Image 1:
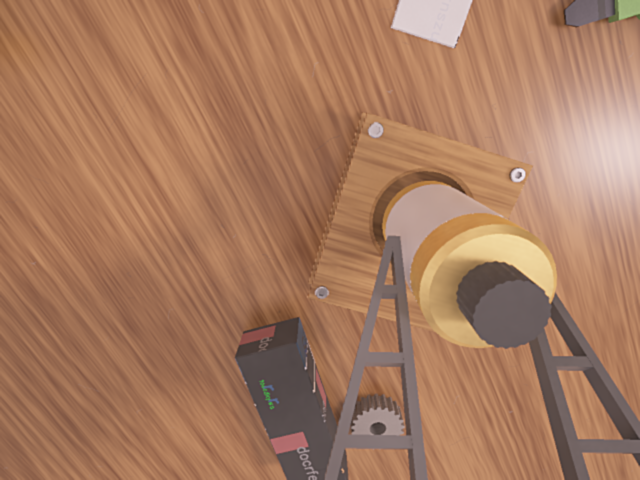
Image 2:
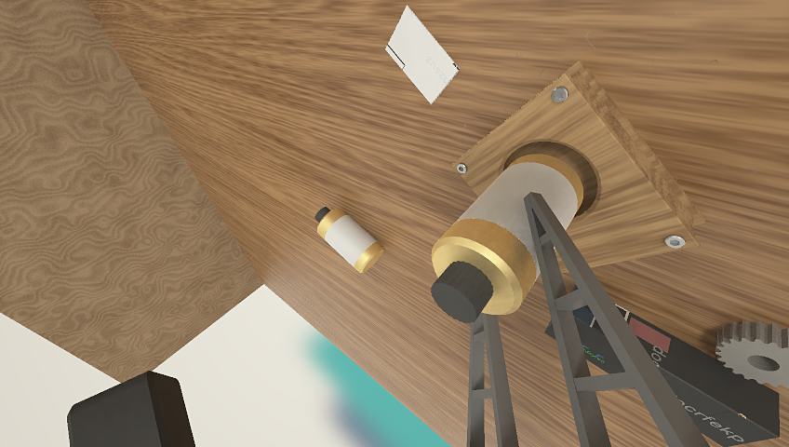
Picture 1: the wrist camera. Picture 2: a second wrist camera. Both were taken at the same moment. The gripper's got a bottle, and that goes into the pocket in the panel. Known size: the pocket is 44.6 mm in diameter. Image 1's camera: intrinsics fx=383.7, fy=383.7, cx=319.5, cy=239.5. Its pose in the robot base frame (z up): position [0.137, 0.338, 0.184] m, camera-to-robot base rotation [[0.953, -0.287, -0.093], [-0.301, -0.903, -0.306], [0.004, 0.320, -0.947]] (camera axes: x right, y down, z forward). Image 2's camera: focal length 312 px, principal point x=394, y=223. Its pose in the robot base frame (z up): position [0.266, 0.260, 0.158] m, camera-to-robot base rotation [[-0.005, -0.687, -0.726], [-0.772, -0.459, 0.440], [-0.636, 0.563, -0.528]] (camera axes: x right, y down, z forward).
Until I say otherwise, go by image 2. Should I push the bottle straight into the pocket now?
Yes. It's lined up and straight, so slide it straight in.
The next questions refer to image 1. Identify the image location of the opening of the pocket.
x=422, y=221
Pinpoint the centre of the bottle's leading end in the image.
x=424, y=222
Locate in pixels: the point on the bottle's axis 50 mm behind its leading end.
x=465, y=266
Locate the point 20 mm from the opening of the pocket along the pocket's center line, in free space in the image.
x=435, y=235
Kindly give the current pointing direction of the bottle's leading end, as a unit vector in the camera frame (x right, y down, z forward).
[0.00, -0.32, 0.95]
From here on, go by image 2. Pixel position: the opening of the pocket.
x=544, y=185
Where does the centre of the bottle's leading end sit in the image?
x=541, y=187
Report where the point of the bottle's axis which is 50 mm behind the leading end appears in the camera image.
x=493, y=250
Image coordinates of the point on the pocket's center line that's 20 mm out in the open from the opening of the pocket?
x=527, y=207
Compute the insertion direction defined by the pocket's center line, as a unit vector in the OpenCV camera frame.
[0.64, -0.56, 0.53]
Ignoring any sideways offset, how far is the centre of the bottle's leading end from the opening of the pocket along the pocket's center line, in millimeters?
2.7 mm
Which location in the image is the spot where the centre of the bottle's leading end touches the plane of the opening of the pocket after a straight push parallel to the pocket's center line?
x=543, y=184
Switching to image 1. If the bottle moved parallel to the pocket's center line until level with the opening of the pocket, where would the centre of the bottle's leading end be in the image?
x=422, y=220
